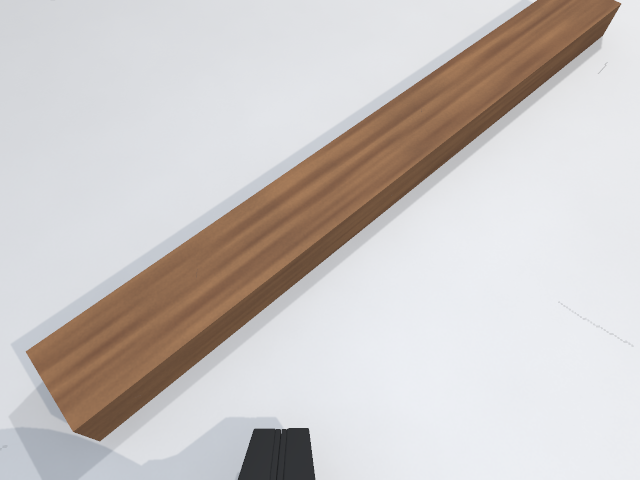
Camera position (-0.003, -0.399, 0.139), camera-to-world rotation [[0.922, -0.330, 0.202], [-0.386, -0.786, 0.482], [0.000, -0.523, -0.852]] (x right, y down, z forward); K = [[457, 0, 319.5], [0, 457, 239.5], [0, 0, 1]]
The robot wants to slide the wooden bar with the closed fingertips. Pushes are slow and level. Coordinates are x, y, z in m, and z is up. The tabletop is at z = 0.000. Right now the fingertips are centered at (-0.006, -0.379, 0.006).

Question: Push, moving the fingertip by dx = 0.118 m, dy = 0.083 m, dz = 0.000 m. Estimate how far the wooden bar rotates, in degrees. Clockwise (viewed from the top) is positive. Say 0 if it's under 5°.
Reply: 0
